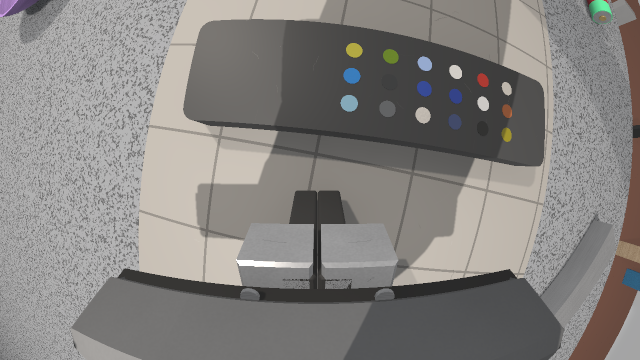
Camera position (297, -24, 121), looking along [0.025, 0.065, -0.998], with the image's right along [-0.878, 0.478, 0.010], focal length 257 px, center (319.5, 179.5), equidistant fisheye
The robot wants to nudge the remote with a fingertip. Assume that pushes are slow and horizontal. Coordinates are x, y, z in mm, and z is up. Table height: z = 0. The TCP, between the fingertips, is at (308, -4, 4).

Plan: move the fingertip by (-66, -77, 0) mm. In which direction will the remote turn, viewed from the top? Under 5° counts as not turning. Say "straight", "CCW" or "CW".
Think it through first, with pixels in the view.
The push goes from (317, 212) to (358, 16).
In the view, it goes mostly up.
The center of mass is at (392, 89). Projected to the push's height, it's at (388, 92).
The push's line passes left of the center of mass.
Pushing up, left of the center of mass, turns it clockwise.
Answer: CW
